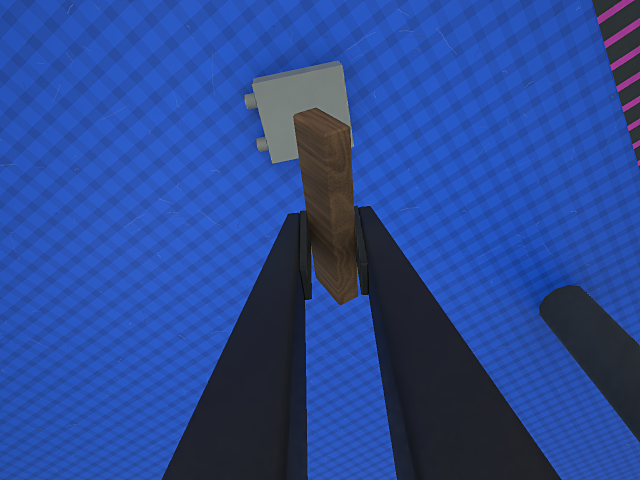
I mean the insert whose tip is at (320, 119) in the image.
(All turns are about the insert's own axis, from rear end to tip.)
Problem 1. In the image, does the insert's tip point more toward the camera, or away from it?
toward
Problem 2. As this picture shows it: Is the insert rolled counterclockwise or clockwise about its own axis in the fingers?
counterclockwise
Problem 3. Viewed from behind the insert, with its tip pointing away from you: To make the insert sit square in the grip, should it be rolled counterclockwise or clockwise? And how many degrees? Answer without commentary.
counterclockwise, 29°
